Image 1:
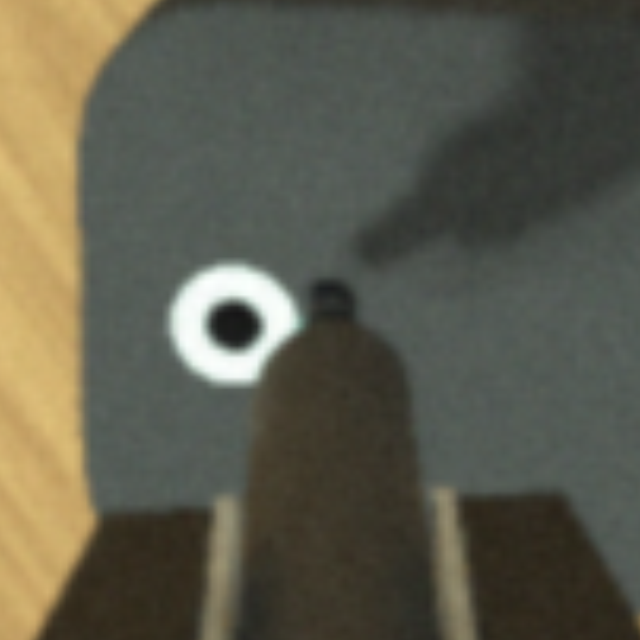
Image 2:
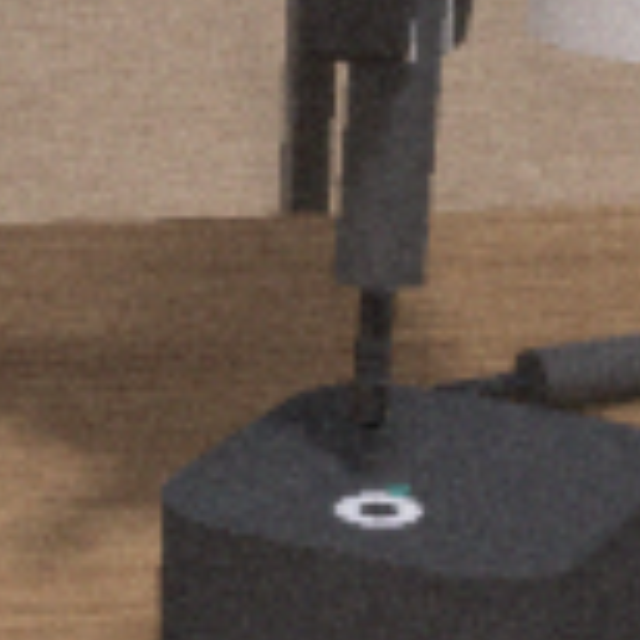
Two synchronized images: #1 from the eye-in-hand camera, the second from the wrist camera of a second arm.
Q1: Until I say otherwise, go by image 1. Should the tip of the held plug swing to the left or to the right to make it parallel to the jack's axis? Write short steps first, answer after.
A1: Tip at [329, 301]
30 mm back along its center line: [335, 533]
If it were straight, that would be at [262, 547]
The difference has a component of 65.2 px to the right
At about 21.2 px/mm, that's 65.2 / 21.2 = 3.1 mm
Its back end leans asin(3.1 / 30) = 6° that way, so its tip points to the left
Answer: right

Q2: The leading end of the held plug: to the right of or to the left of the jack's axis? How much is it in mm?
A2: right, 5.3 mm

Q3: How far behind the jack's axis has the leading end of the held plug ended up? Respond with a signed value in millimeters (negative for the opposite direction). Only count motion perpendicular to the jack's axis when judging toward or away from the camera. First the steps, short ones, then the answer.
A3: Image 1: tip at [329, 301], jack at [234, 325]
Image 2: tip at [367, 425], jack at [378, 510]
Let g be the gap along the axis, d the offset away from image 1's camera, and s the offset to the right in image 1
s ≈ 5.3 mm
In image 1 it looks -3.4 mm out along the axis: 0.42 g + 0.91 d - 0.05 s = -3.4
In image 2 it looks 8.2 mm out along the axis: 0.93 g - 0.23 d + 0.28 s = 8.2
Solving: g = 5.7 mm, d = -6.1 mm
Answer: -6.1

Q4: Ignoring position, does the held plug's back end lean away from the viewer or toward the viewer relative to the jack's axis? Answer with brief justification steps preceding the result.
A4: Tip at [329, 301]
30 mm back along its center line: [335, 533]
If it were straight, that would be at [262, 547]
The difference has a component of 32.0 px toward the viewer
At about 19.03 px/mm, that's 32.0 / 19.03 = 1.7 mm
Its back end leans asin(1.7 / 30) = 3° that way, so its tip points away from the viewer
Answer: toward

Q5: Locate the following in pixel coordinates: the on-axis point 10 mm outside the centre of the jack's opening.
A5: [209, 390]

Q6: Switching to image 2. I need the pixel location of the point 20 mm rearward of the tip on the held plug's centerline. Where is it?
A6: [383, 219]

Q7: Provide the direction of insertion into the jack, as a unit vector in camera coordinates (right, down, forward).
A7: [0.01, 0.91, 0.42]

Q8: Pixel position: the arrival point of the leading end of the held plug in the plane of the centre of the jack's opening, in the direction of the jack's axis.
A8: [364, 480]

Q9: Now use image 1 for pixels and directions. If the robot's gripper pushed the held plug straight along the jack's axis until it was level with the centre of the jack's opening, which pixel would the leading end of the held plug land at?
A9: [338, 267]

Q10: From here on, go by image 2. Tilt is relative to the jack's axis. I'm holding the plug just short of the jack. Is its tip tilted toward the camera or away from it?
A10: Toward the camera.

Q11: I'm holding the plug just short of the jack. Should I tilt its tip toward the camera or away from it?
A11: Away from the camera.
